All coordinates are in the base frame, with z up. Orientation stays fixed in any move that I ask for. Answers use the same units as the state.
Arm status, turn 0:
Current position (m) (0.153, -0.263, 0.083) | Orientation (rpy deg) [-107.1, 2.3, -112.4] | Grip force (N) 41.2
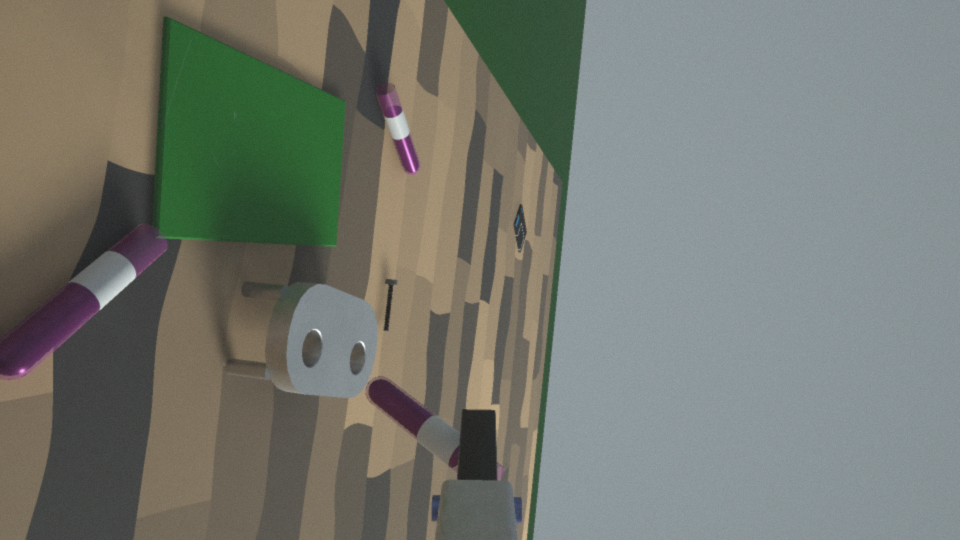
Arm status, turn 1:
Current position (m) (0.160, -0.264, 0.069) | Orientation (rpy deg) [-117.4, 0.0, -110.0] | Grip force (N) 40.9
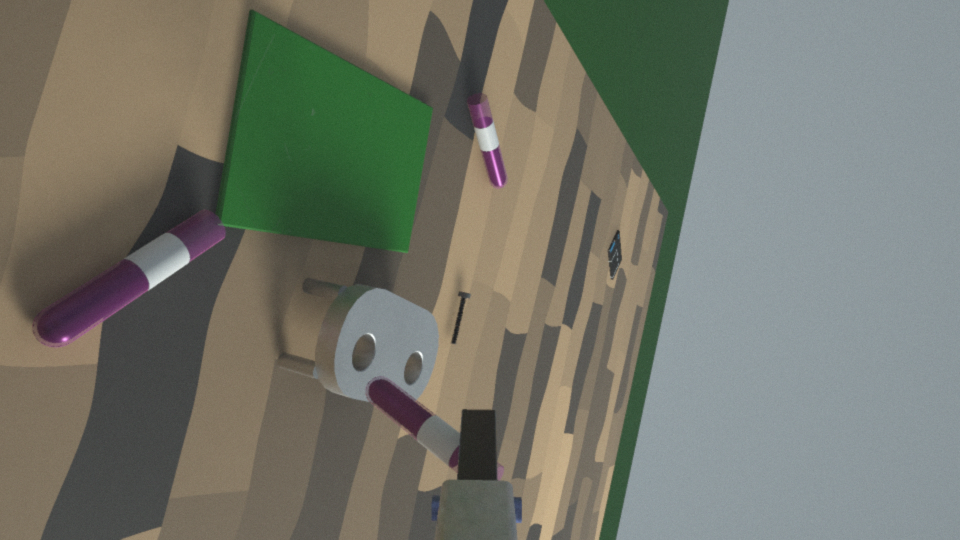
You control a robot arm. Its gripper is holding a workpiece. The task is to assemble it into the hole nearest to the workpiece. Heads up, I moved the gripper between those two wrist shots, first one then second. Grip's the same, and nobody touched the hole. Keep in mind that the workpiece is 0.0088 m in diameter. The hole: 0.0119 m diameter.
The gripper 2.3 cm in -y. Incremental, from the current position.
(0.000, -0.023, 0.000)
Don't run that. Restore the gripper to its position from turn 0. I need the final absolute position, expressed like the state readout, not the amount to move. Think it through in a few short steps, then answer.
Now at (0.160, -0.264, 0.069)
Move by (-0.007, 0.001, 0.014)
x: 0.160 - 0.007 = 0.153
y: -0.264 + 0.001 = -0.263
z: 0.069 + 0.014 = 0.083
Answer: (0.153, -0.263, 0.083)
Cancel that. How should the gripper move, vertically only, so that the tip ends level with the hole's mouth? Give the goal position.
(0.160, -0.264, 0.060)
